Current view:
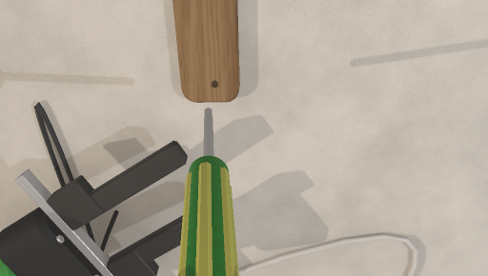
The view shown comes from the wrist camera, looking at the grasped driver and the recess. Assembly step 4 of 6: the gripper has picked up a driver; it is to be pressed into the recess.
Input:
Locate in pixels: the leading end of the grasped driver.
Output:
[208, 111]
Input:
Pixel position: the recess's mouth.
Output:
[214, 84]
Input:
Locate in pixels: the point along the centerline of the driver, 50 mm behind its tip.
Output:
[208, 153]
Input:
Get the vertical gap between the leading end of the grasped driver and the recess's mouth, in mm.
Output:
36 mm
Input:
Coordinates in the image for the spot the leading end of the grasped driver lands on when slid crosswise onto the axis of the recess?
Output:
[208, 106]
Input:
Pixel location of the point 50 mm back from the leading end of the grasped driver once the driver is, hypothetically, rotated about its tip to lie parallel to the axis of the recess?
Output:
[196, 154]
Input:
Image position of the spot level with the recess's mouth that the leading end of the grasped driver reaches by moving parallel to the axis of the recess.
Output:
[214, 88]
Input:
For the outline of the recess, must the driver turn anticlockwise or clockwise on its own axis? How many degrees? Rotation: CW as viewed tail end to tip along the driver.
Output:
Hard to tell from this view: somewhere between 13 degrees clockwise and 19 degrees anticlockwise. A closer look or another angle would help.
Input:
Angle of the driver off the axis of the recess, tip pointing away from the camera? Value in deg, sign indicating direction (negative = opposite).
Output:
2
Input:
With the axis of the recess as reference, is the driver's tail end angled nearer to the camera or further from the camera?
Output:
nearer
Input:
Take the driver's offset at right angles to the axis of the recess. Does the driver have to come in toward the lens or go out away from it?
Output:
in
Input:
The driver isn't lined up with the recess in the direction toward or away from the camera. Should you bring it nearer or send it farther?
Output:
Nearer
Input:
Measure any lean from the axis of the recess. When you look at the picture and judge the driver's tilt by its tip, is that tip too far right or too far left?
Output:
The tip is too far left.
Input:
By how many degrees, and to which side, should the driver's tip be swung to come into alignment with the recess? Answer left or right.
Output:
5 degrees, right
